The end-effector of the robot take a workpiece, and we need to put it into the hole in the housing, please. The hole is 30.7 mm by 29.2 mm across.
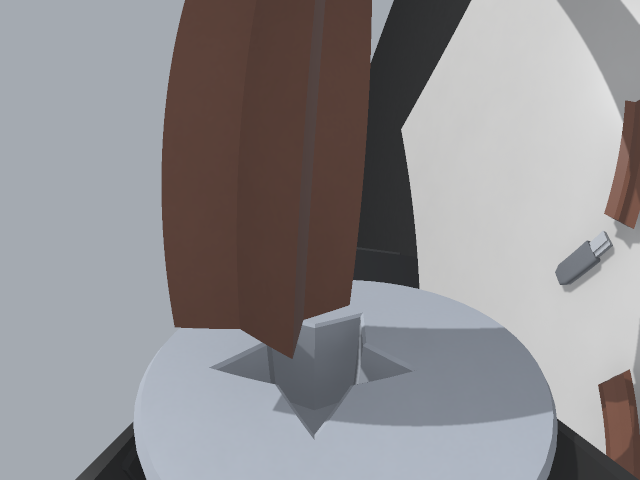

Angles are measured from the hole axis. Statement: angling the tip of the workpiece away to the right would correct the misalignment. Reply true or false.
true
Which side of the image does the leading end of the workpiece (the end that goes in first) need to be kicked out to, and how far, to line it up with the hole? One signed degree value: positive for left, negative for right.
-3°
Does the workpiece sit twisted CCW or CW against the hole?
It sits twisted 25° CCW.
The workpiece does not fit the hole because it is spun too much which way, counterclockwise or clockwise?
counterclockwise
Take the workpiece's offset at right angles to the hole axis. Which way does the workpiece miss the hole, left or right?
left
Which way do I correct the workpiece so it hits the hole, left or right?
right
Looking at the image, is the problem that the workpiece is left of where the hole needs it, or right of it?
It's left of it.
